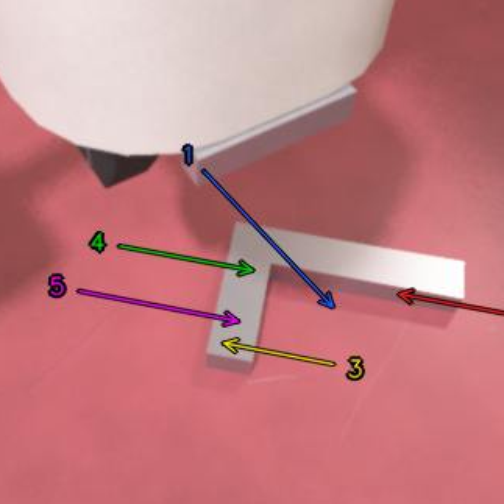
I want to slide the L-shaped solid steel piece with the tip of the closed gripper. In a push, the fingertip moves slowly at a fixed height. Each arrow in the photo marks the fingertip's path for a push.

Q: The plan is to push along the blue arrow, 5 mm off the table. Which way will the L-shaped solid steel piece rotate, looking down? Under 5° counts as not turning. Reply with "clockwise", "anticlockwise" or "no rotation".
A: anticlockwise
